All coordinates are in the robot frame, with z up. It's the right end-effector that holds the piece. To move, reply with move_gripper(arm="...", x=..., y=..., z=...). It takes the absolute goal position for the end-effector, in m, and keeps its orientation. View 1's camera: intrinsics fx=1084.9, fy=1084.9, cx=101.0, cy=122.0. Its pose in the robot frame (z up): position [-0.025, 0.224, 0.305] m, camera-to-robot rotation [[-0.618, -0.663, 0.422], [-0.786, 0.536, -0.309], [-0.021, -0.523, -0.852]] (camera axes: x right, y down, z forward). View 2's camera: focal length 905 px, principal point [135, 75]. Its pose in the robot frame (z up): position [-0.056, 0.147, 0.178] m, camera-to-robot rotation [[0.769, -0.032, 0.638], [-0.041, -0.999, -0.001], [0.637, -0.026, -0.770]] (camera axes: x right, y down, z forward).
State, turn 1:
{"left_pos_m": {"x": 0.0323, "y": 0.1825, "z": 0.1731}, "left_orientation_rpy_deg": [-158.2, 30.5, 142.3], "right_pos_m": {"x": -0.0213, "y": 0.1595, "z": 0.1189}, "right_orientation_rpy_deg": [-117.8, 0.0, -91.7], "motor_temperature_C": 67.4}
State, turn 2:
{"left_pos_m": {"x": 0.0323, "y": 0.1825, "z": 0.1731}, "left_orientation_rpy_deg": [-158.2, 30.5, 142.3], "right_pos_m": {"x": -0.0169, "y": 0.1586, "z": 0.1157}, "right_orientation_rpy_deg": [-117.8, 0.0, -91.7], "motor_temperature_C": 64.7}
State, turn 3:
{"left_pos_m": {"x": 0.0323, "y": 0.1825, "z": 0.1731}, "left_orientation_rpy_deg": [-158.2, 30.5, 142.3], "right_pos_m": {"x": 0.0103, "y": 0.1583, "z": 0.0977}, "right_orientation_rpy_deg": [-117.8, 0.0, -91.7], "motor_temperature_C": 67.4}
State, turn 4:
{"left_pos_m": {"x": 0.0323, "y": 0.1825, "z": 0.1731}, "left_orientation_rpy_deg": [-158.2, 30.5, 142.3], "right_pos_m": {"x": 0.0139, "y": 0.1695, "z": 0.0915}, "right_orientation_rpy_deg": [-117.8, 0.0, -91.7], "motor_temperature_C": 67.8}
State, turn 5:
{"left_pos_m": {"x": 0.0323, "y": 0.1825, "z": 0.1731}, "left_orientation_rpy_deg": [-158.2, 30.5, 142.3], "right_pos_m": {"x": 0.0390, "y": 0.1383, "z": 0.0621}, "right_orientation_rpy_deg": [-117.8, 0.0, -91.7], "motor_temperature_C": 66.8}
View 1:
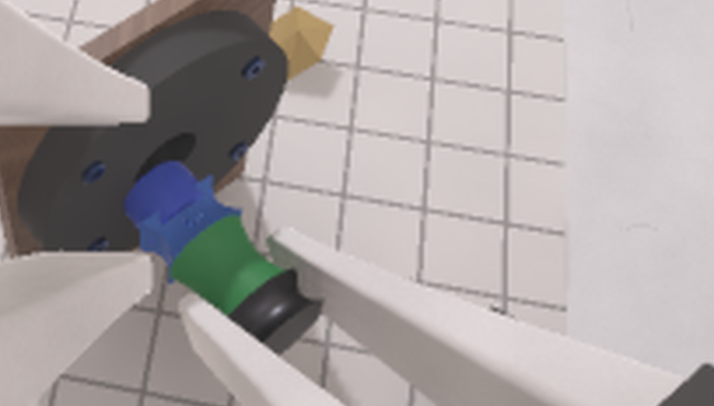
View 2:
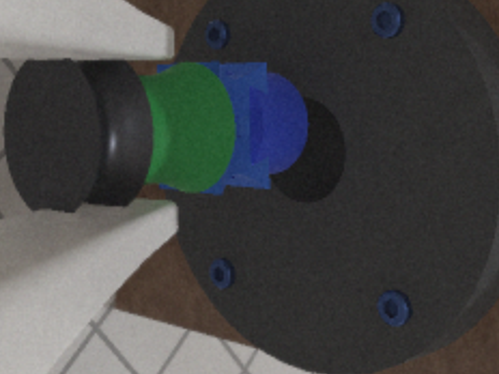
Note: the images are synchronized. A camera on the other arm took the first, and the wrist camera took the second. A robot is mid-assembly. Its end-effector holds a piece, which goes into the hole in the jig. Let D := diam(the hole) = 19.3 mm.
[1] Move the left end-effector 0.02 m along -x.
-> move_gripper(arm="left", x=0.0123, y=0.1825, z=0.1731)

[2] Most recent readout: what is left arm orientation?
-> [-158.2, 30.5, 142.3]
